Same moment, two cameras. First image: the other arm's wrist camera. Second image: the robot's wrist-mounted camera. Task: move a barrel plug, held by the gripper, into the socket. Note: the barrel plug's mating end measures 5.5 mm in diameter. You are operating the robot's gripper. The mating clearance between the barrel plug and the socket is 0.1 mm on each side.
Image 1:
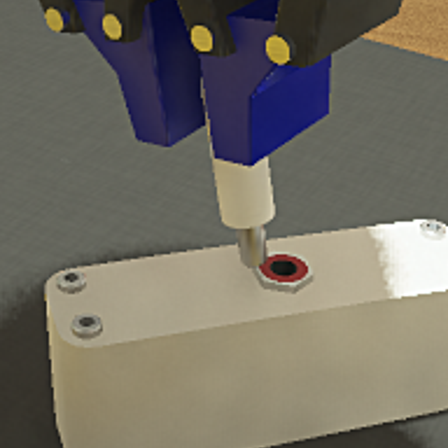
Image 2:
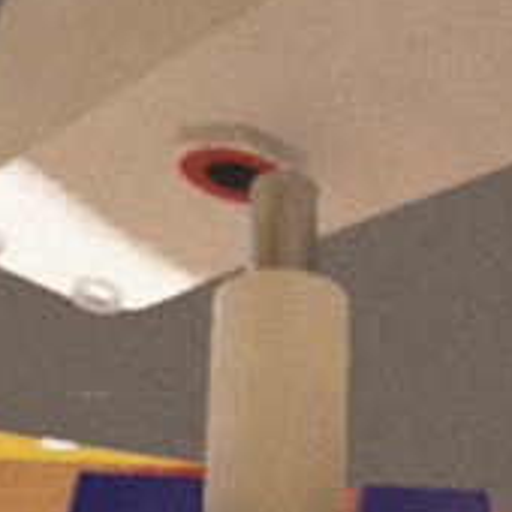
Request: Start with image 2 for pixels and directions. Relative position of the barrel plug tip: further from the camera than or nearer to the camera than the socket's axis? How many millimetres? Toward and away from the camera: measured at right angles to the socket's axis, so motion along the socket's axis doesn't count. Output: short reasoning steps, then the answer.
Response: Image 2: tip at [284, 180], socket at [236, 176]
Image 1: tip at [254, 262], socket at [283, 268]
Let g be the gap along the axis, d the offset away from image 2's camera, and s the offset to the right in image 2
s ≈ 4.0 mm
In image 2 it looks -0.6 mm out along the axis: 0.9 g + 0.44 d - 0.01 s = -0.6
In image 1 it looks -5.9 mm across the axis (right is positive): 0.6 d - 0.8 s = -5.9
Solving: g = 1.6 mm, d = -4.5 mm
Final answer: Nearer, 4.5 mm
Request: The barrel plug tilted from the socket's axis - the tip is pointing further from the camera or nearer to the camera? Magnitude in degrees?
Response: Further, 5 degrees
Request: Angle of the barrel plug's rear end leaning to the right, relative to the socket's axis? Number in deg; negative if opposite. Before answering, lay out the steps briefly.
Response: Tip at [284, 180]
20 mm back along its center line: [277, 407]
If it were straight, that would be at [231, 408]
The difference has a component of 44.1 px to the right
At about 13.13 px/mm, that's 44.1 / 13.13 = 3.4 mm
Its rear end leans asin(3.4 / 20) = 10° that way, so its tip points to the left
Final answer: 10
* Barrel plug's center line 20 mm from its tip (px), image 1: [242, 174]
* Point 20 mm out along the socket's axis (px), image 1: [292, 182]
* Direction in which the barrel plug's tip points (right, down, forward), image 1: [0.09, 0.77, 0.63]
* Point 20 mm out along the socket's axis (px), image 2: [182, 395]
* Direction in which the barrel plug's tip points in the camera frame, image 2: [0.04, -0.94, 0.34]
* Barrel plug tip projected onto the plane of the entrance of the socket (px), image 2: [288, 164]
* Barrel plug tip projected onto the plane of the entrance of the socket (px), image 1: [254, 268]
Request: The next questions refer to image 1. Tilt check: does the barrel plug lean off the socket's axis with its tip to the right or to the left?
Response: Right
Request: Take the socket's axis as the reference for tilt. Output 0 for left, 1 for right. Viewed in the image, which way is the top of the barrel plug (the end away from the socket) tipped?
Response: 0
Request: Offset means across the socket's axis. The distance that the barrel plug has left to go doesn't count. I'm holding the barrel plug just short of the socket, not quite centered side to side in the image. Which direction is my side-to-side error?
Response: Leftward.
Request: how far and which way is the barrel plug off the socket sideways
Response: 5.9 mm left
